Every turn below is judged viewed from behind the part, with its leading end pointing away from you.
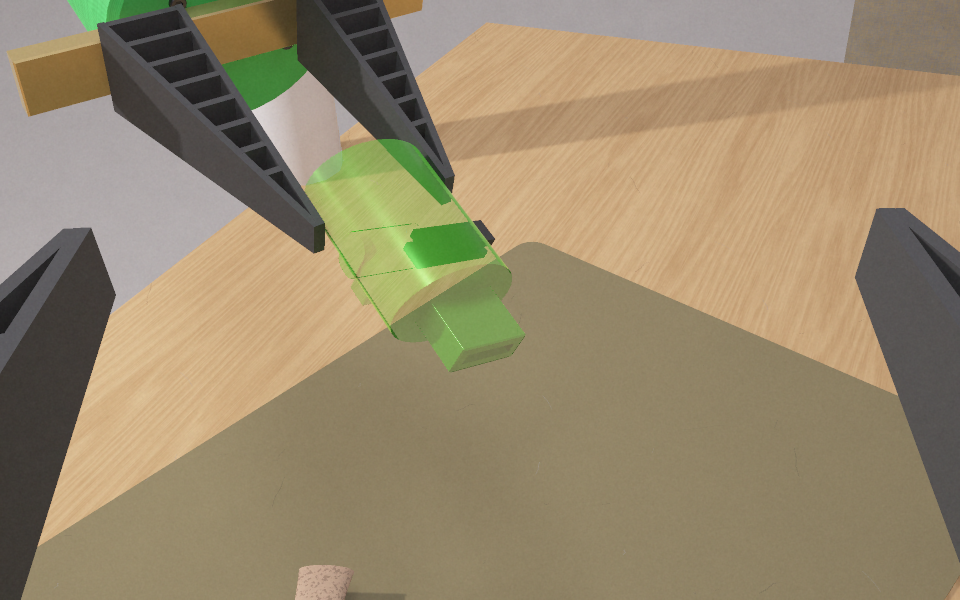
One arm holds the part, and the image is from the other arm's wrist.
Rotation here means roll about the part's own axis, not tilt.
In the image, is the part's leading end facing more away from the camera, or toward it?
toward
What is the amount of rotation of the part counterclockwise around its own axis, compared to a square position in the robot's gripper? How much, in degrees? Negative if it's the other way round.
+18
